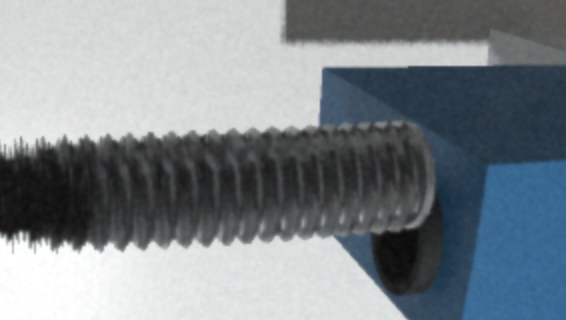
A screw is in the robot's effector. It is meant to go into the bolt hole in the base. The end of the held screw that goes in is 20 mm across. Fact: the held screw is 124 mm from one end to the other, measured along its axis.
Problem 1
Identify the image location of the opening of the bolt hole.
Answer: (395, 231)
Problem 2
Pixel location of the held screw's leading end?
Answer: (410, 174)
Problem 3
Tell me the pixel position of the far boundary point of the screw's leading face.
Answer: (388, 177)
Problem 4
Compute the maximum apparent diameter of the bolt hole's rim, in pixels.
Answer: 107 px
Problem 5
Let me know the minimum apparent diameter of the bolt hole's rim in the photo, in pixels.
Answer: 44 px
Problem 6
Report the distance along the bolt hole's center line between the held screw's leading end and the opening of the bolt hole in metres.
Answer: 0.004 m
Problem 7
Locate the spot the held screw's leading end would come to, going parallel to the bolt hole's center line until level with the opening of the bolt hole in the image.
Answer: (429, 173)
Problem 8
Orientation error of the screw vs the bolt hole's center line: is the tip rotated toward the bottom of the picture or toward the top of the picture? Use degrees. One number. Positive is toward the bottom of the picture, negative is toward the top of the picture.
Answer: -1
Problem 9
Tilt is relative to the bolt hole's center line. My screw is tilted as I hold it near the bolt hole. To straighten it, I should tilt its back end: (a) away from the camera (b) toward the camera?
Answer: a
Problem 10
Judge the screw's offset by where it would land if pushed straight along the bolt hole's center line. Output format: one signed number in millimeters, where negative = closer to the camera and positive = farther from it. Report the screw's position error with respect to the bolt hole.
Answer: -16
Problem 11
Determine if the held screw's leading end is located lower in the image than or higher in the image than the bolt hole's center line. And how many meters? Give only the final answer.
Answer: Higher, 0.011 m
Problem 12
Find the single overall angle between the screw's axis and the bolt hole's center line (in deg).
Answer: 3°
